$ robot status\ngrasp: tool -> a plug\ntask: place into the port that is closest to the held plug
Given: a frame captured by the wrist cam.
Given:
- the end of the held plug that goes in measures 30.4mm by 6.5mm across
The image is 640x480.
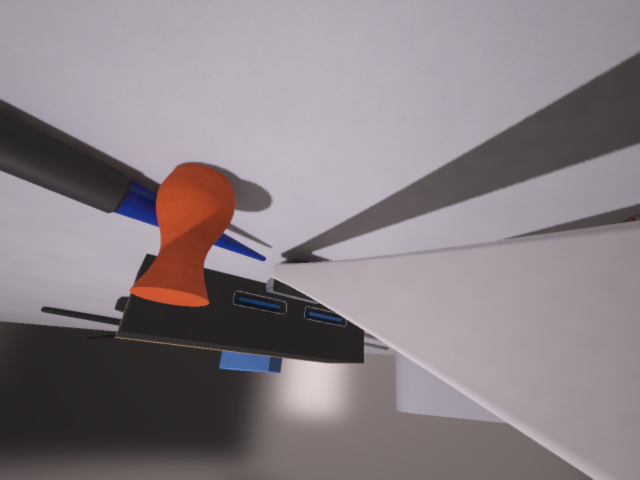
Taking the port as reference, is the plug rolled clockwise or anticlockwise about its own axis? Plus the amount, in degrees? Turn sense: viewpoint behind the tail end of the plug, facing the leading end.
1° clockwise
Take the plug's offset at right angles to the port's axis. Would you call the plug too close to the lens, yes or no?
No
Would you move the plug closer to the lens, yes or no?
Yes
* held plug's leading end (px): (293, 291)
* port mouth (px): (261, 302)
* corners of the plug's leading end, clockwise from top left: (267, 278), (318, 292), (317, 304), (265, 291)
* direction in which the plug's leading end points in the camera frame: [-0.56, 0.31, 0.77]
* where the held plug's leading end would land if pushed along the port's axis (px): (273, 299)
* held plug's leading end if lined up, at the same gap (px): (280, 296)
